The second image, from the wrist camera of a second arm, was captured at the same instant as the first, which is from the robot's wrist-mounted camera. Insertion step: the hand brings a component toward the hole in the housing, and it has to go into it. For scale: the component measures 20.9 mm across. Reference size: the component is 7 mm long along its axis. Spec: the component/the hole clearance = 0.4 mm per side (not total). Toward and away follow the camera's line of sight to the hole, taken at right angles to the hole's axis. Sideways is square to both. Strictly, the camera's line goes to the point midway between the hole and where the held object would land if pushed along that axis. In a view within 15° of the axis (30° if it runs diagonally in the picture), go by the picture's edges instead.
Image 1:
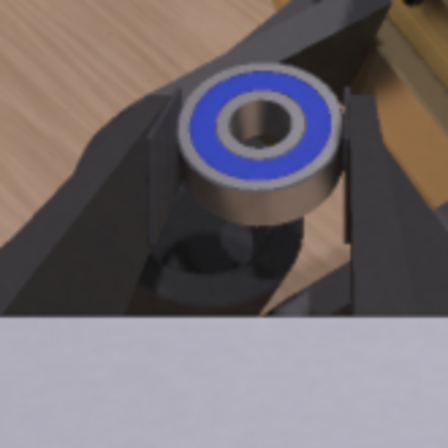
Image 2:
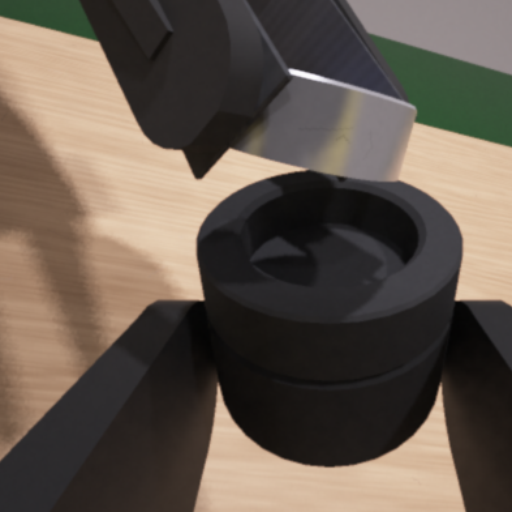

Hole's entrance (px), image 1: [194, 199]
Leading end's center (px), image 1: [262, 158]
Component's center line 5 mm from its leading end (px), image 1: [261, 134]
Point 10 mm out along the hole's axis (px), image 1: [218, 156]
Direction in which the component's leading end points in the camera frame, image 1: [0.00, 0.69, 0.72]
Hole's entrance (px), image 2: [329, 223]
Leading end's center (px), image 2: [297, 152]
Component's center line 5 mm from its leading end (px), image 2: [309, 103]
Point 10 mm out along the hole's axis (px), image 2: [329, 147]
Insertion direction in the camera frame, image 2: [0.00, 0.89, 0.46]
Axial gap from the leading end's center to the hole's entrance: 11 mm
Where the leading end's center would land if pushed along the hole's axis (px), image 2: [301, 245]
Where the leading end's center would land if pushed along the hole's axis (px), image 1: [233, 207]

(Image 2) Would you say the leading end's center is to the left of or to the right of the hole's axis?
Left

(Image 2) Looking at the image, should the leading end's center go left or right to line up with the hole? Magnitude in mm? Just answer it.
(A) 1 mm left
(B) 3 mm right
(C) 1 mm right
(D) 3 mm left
B

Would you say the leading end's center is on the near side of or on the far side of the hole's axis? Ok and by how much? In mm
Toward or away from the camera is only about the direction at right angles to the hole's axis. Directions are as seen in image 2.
Near side, 4 mm

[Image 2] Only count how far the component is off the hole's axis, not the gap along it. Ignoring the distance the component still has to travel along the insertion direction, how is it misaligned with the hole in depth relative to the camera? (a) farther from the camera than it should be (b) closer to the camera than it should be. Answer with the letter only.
b

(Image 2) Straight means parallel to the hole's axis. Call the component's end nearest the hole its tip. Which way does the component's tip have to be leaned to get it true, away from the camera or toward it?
Away

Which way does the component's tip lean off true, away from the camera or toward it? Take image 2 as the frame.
Toward

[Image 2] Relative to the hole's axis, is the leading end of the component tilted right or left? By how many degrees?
Left, 14 degrees

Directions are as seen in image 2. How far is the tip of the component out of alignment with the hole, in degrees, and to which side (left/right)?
14 degrees, left

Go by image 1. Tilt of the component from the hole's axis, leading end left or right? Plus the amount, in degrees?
Right, 21 degrees

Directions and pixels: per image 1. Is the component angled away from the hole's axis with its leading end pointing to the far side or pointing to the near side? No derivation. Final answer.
Far side

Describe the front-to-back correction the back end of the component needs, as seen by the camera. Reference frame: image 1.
Leaning away from the camera
